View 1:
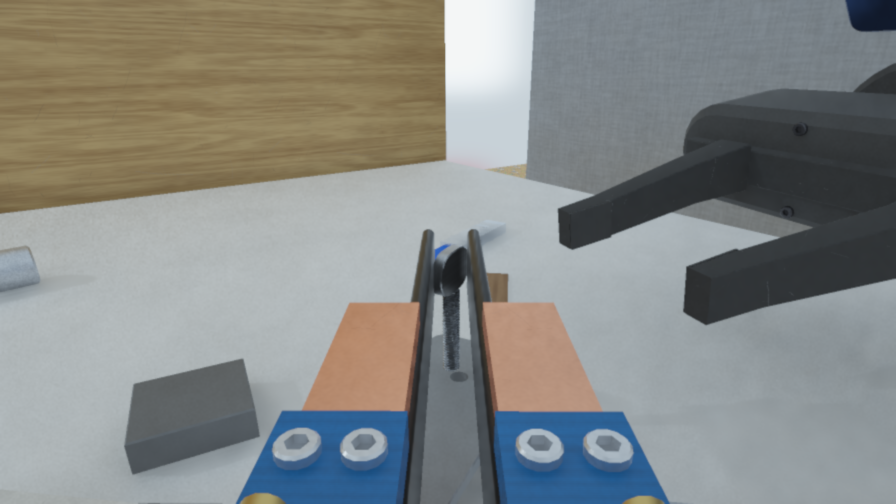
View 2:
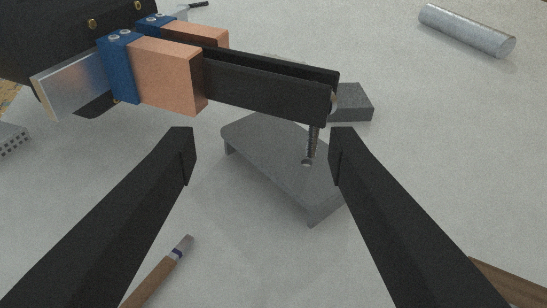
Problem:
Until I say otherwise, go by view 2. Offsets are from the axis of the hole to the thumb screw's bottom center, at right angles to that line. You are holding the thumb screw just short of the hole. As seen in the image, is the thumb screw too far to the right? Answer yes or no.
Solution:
Yes

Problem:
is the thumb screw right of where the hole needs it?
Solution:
yes

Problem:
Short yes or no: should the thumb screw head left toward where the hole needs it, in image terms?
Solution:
Yes

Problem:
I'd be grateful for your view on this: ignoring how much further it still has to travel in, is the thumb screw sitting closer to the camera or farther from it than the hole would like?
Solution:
farther
